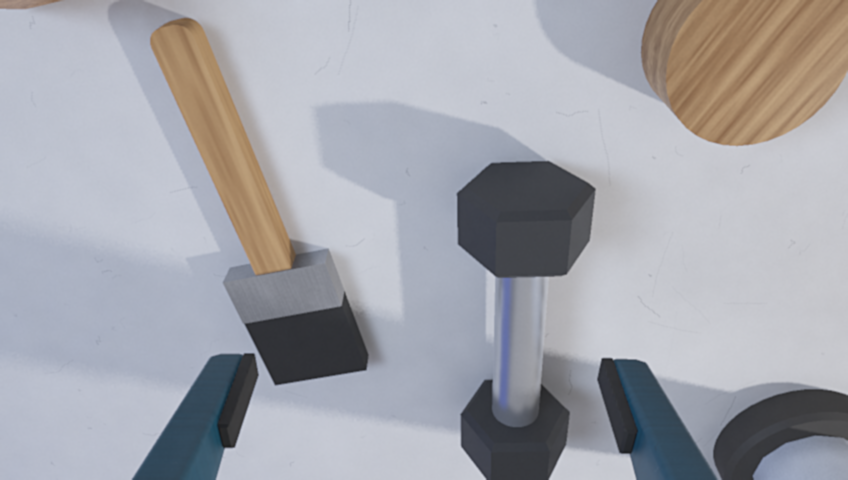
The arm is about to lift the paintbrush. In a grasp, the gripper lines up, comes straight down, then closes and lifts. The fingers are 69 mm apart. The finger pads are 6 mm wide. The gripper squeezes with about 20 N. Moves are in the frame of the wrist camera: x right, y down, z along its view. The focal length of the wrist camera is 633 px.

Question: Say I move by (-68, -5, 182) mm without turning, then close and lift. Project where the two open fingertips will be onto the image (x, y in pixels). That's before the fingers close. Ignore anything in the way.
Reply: (216, 281) and (357, 282)

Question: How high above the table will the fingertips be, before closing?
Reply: 8 mm

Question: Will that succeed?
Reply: Yes.
